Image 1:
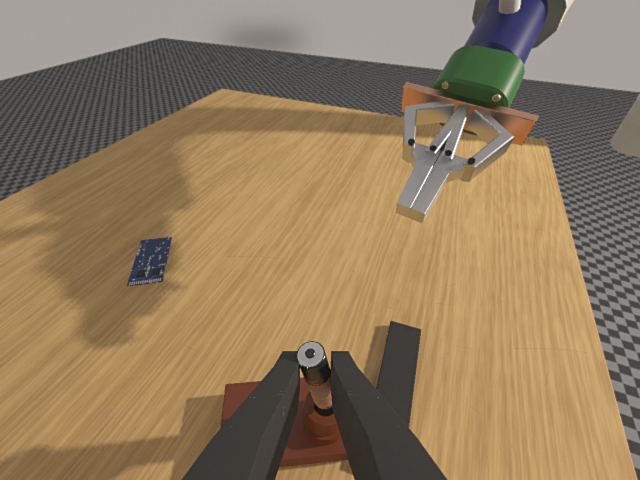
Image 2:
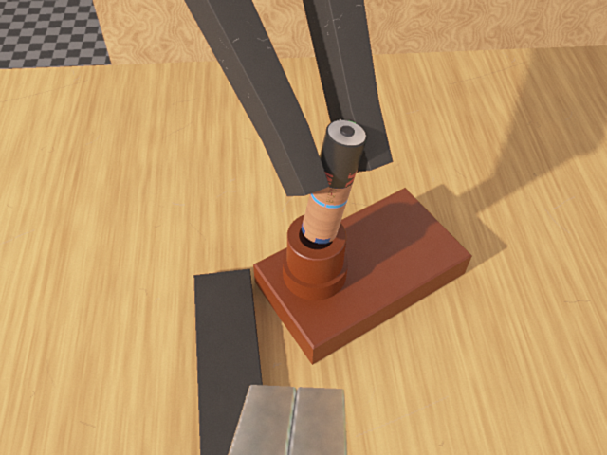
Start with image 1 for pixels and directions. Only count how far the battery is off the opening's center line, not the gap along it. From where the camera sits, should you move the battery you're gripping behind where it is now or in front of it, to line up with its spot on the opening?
In front
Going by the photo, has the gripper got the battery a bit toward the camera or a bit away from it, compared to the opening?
A bit away from the camera, 1.7 mm.
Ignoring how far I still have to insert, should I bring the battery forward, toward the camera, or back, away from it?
I should bring it forward.
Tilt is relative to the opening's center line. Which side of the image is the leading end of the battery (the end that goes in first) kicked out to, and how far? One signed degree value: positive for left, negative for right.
-10°
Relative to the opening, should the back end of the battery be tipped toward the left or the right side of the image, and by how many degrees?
Toward the right side, 10 degrees
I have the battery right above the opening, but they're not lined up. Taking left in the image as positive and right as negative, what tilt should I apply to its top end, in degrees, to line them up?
-10°
